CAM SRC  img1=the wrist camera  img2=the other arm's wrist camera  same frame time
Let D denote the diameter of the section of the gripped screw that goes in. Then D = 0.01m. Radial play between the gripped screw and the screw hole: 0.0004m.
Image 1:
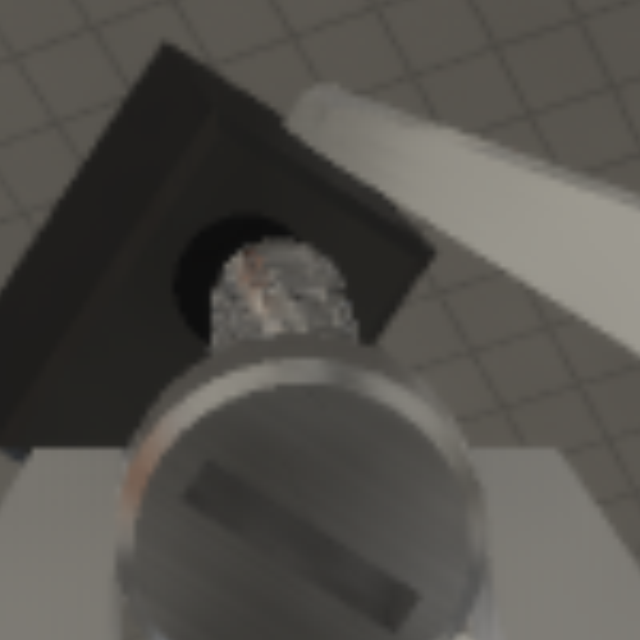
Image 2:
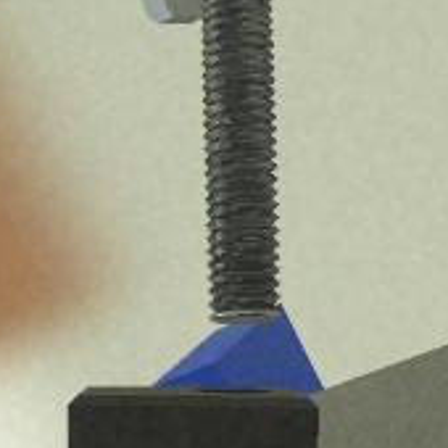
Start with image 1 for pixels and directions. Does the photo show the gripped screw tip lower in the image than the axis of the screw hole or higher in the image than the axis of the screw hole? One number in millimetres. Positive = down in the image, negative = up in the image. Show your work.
Tip at (279, 303), screw hole at (244, 283)
Gap along the axis ≈ 9.4 mm
Pushed straight in, it lands at (262, 275)
Its miss has a component of 7.5 px up in the image
Scale that way ≈ 12.88 px/mm
Offset = 7.5 / 12.88 = 0.6 mm
Final answer: -0.6
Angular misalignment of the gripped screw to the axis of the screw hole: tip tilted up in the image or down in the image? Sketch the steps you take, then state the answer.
Tip at (279, 303)
50 mm back along its center line: (296, 491)
If it were straight, that would be at (405, 512)
The difference has a component of 25.8 px up in the image
At about 17.59 px/mm, that's 25.8 / 17.59 = 1.5 mm
Its tail end leans asin(1.5 / 50) = 2° that way, so its tip points down in the image
Final answer: down
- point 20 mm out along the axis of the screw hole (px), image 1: (280, 347)
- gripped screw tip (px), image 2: (245, 320)
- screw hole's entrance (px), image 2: (233, 390)
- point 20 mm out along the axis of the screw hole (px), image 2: (237, 241)
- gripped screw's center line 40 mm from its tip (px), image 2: (237, 36)
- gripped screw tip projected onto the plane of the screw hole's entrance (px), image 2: (243, 391)
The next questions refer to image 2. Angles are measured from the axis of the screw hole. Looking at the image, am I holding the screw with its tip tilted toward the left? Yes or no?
No
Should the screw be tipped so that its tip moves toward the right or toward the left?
Its tip should move toward the left.
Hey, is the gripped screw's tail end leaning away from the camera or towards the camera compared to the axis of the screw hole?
away
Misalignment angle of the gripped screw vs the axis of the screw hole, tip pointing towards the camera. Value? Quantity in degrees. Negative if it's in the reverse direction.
6
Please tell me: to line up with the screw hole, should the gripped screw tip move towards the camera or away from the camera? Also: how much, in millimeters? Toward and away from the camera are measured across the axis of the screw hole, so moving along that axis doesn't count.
away, 0.7 mm
